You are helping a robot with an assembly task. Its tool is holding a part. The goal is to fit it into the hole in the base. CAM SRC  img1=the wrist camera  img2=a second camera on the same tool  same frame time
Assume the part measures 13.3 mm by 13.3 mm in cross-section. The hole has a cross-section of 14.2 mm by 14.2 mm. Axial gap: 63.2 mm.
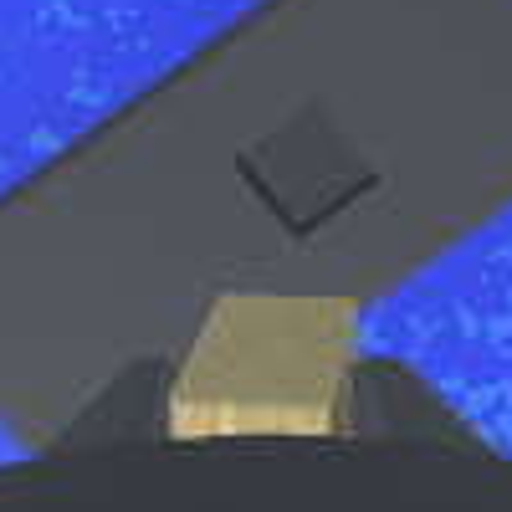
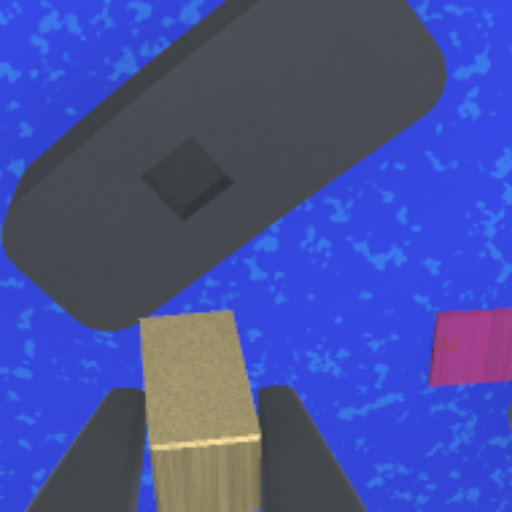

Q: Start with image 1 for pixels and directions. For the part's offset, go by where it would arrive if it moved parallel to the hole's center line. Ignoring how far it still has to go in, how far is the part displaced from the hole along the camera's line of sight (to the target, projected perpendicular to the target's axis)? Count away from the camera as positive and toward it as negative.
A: +1.2 mm
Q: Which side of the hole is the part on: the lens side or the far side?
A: the far side
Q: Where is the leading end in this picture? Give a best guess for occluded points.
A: [289, 357]
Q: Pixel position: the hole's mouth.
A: [305, 172]
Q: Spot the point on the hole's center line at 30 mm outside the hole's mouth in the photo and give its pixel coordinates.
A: [296, 241]
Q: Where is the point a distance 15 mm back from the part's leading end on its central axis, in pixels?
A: [269, 417]
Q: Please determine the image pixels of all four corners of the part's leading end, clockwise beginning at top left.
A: [225, 296], [354, 301], [352, 417], [226, 411]
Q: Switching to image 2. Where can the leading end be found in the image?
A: [187, 349]
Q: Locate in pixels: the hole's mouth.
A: [187, 179]
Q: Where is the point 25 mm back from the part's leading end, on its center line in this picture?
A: [205, 468]
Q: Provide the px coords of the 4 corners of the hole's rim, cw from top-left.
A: [139, 177], [191, 136], [234, 183], [183, 221]
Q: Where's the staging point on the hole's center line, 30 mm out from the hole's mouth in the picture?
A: [189, 248]
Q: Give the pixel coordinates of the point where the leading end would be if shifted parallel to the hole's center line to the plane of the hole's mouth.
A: [183, 174]
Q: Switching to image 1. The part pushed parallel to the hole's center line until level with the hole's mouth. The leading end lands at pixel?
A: [310, 180]
